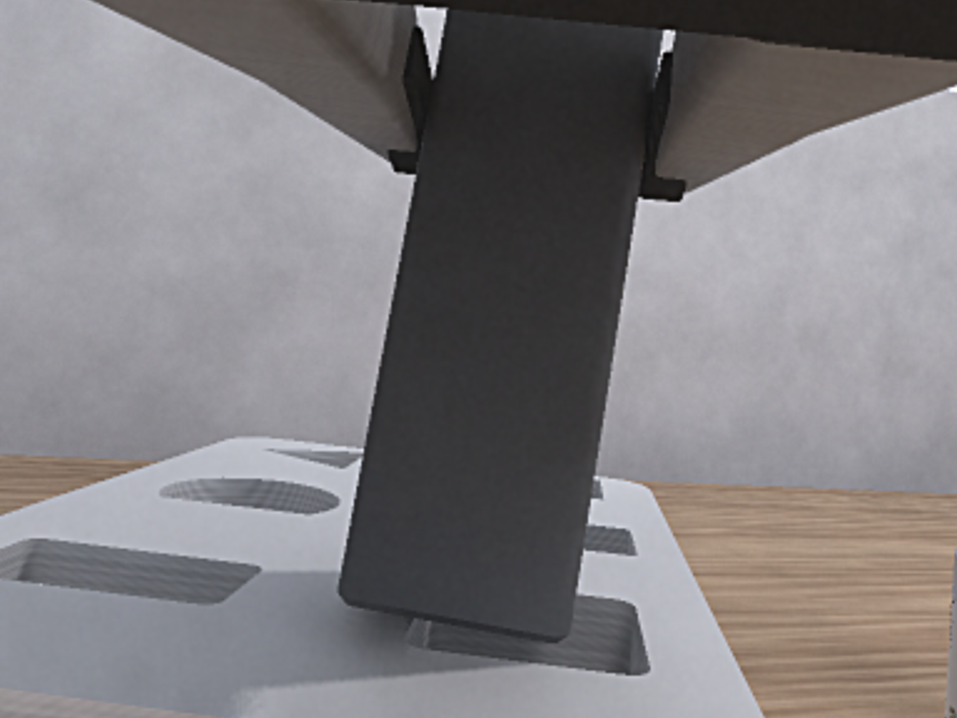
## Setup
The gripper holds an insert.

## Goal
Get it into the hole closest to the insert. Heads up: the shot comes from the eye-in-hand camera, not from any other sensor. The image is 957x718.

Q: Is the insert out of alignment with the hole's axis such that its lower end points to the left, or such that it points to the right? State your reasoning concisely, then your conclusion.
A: Lower end at [462, 595]
50 mm back along its center line: [523, 237]
If it were straight, that would be at [504, 233]
The difference has a component of 19.7 px to the right
At about 6.97 px/mm, that's 19.7 / 6.97 = 2.8 mm
Its top leans asin(2.8 / 50) = 3° that way, so its lower end points to the left
Answer: left
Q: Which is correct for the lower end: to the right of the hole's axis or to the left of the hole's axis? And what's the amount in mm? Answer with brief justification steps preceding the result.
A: Lower end at [462, 595], hole at [530, 621]
Gap along the axis ≈ 2.1 mm
Pushed straight in, it lands at [460, 611]
Its miss has a component of 70.8 px to the left
Scale that way ≈ 7.34 px/mm
Offset = 70.8 / 7.34 = 9.6 mm
Answer: 9.6 mm left
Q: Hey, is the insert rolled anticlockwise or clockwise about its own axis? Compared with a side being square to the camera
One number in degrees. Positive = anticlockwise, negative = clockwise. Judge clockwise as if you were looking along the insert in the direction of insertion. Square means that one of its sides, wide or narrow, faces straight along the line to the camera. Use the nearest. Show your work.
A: Across its lower end, its midline runs from [366, 577] to [559, 613]
Square to the camera, that would run from [364, 579] to [559, 611]
So it's rolled about 4° clockwise
Answer: -4
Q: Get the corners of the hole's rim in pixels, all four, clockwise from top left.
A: [436, 576], [634, 601], [652, 678], [399, 646]
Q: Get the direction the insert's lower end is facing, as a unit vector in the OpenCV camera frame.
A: [-0.17, 0.98, -0.13]
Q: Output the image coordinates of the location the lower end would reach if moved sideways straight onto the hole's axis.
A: [532, 604]
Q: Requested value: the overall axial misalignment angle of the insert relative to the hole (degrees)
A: 3
